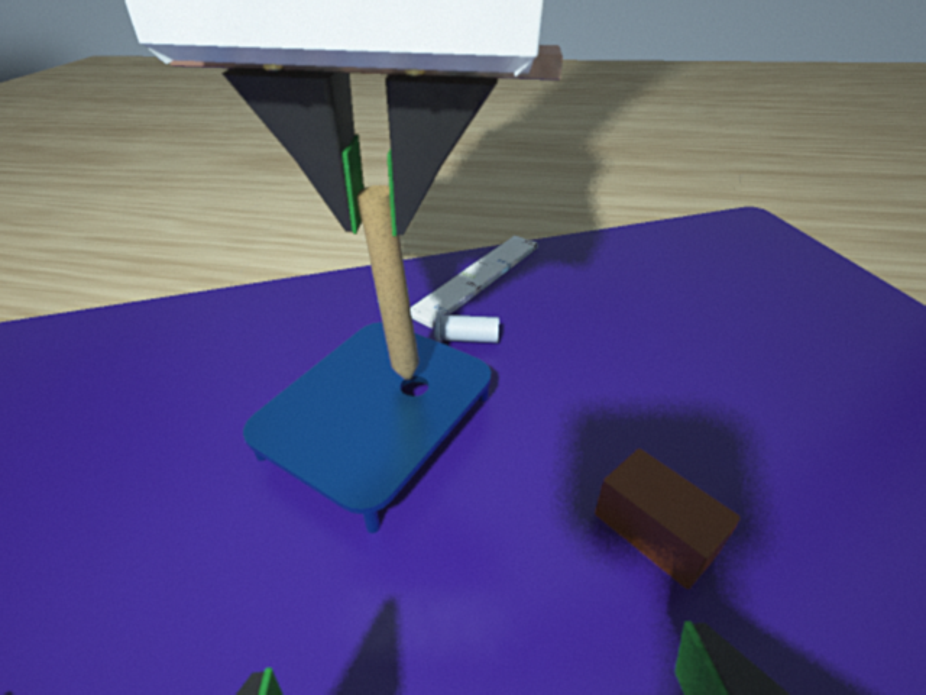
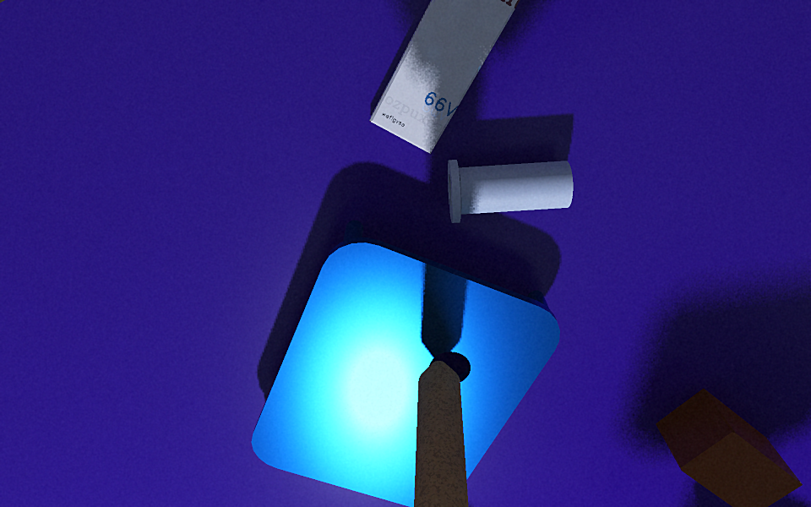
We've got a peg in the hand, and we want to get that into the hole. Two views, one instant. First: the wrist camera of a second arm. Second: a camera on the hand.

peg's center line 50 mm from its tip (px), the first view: [388, 271]
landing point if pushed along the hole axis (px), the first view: [408, 380]
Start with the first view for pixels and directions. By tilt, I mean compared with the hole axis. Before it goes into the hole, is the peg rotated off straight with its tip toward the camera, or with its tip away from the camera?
It's rotated with its tip toward the camera.
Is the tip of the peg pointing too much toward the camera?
Yes
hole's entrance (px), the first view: [414, 385]
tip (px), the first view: [407, 375]
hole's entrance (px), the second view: [449, 368]
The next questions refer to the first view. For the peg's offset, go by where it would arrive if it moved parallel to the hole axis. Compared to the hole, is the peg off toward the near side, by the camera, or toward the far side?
Toward the far side, 3.8 mm.
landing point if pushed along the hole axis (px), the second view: [438, 360]
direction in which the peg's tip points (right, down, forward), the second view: [0.04, -0.45, 0.89]
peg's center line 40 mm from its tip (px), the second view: [440, 480]
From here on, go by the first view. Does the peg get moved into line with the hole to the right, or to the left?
right
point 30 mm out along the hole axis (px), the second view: [459, 447]
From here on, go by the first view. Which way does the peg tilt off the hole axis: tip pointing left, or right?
right
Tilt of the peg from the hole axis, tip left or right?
right
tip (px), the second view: [438, 367]
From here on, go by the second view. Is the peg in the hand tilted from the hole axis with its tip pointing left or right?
right
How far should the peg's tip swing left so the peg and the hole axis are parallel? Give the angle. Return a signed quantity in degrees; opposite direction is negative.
2.9
